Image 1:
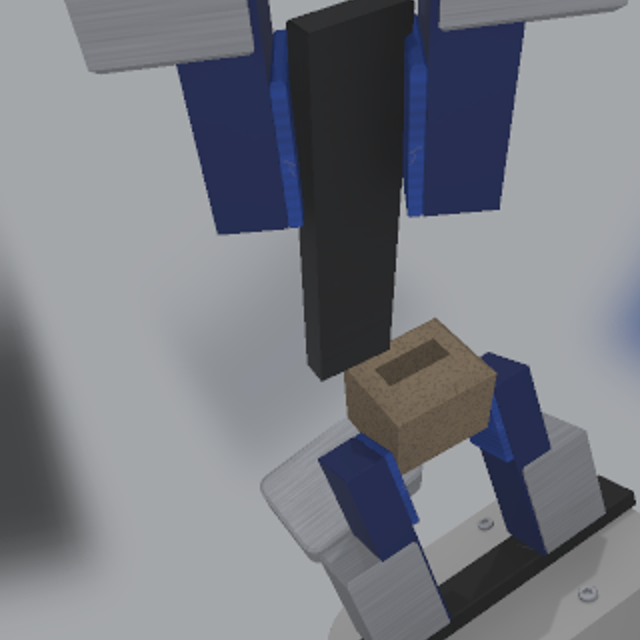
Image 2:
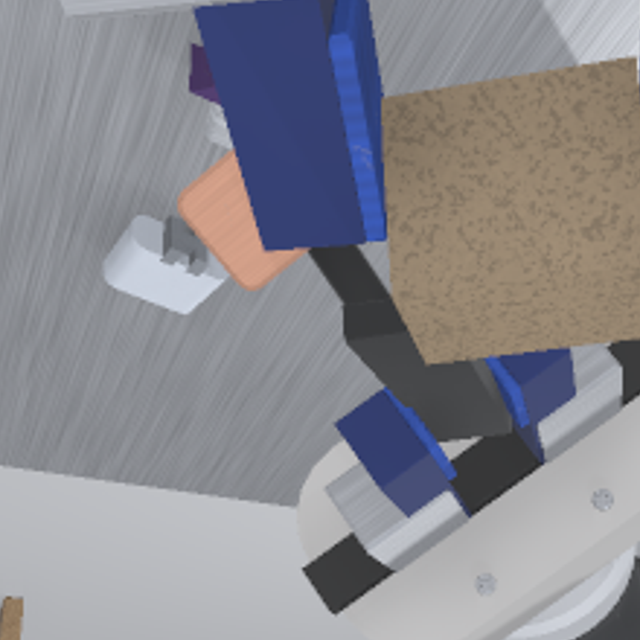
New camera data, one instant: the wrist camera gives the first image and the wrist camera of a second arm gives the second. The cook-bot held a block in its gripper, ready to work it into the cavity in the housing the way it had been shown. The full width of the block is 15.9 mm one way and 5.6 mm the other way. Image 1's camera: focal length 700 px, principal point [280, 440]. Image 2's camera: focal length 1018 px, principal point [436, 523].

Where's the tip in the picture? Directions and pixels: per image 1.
[348, 358]

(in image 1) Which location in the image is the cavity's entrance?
[412, 361]

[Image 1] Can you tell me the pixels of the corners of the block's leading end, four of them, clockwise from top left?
[307, 365], [374, 334], [389, 350], [321, 383]

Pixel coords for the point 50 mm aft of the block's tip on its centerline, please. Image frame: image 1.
[350, 113]

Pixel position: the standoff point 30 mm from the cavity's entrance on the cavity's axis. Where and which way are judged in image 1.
[415, 258]

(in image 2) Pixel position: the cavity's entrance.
[524, 279]

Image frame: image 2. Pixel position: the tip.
[394, 314]

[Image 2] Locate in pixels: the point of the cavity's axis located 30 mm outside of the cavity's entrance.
[541, 362]

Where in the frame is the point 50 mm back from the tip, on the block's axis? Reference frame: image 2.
[460, 407]

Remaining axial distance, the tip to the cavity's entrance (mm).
19.3 mm

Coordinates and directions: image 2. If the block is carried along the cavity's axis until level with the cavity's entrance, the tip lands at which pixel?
[362, 256]

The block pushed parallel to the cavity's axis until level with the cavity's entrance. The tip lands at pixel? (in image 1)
[353, 418]

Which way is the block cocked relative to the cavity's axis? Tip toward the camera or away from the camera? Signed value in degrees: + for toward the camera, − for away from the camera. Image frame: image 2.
0

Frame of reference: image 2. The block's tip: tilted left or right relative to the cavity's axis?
left

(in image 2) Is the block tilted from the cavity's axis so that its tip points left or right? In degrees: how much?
left, 3 deg

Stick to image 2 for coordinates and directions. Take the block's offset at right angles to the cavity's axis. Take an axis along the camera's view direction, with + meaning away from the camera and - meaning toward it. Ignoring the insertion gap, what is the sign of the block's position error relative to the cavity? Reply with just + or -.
+

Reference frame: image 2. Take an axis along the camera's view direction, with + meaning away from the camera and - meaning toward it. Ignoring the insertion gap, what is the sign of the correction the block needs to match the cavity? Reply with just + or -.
-

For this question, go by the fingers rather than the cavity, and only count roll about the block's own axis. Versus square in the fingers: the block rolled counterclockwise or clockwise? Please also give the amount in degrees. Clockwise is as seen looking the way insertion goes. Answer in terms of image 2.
counterclockwise, 31 deg

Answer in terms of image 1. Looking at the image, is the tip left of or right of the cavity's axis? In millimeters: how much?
left, 13.5 mm

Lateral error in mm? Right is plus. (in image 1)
-13.5 mm

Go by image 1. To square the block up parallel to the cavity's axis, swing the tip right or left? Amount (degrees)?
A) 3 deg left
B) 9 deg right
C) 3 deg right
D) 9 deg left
C

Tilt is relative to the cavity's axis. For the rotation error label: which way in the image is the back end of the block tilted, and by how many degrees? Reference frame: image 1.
Right, 3°
